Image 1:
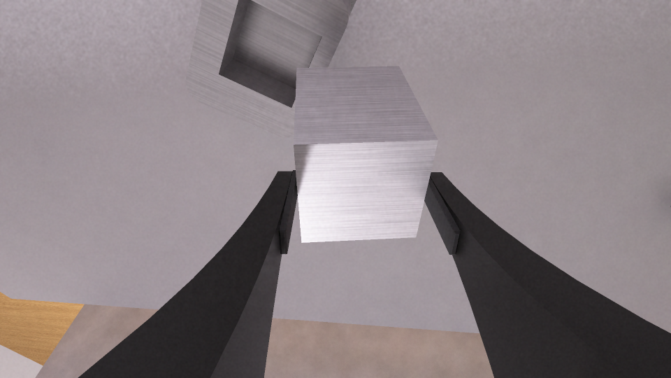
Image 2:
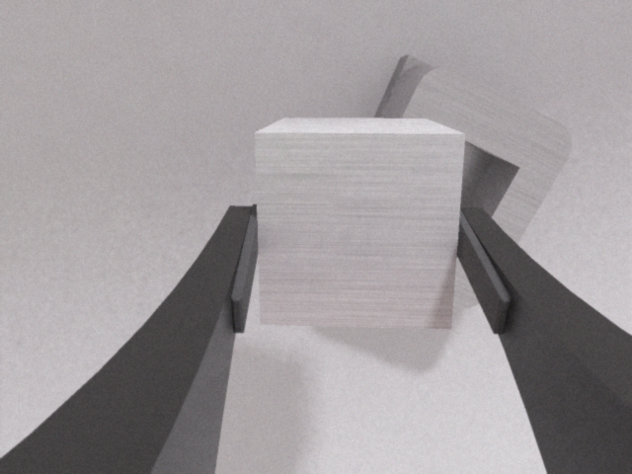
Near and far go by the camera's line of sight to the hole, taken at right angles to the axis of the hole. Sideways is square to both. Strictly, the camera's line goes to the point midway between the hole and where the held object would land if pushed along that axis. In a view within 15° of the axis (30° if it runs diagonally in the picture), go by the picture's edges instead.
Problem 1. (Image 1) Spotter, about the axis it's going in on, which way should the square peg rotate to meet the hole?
Clockwise
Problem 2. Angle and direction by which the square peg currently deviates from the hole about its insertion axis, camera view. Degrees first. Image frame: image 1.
25° counterclockwise
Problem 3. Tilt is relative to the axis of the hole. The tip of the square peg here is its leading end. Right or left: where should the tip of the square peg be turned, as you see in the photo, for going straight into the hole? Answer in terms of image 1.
right
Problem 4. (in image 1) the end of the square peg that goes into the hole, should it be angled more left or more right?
right
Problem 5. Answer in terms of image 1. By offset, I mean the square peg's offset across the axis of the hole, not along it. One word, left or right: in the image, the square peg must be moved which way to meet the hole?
left
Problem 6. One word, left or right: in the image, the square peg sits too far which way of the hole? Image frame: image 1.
right
